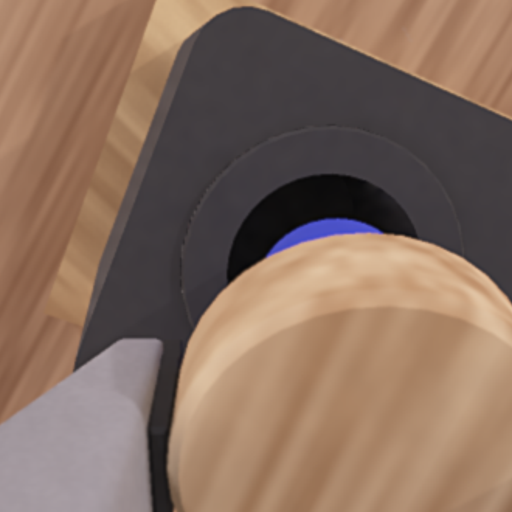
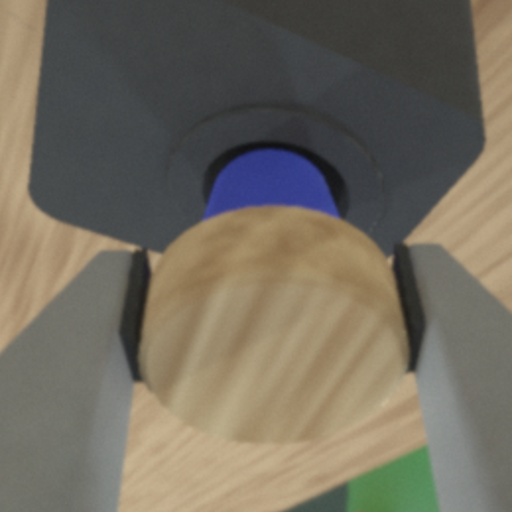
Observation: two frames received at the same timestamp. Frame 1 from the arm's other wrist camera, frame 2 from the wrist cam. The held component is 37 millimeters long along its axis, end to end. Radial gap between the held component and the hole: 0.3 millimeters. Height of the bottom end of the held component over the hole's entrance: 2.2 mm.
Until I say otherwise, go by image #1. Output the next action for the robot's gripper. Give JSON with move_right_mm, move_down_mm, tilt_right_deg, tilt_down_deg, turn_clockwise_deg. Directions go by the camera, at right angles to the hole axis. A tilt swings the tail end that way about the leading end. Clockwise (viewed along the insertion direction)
{"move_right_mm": -0.6, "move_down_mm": -1.8, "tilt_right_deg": 7, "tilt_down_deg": -10, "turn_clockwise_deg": 0}
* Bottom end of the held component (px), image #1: [333, 291]
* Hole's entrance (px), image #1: [325, 273]
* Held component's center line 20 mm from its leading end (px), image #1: [350, 373]
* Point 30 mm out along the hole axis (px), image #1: [393, 351]
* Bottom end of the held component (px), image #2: [270, 200]
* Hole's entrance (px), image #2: [275, 199]
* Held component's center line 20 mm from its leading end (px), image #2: [273, 282]
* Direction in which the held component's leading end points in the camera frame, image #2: [-0.06, -0.74, 0.67]
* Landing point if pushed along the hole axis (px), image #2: [272, 191]
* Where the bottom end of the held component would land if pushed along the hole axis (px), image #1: [329, 287]

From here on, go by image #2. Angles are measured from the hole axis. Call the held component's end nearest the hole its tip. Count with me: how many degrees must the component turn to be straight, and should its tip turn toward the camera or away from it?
11 degrees, toward the camera.

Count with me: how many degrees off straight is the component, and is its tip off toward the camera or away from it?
11 degrees, away from the camera.
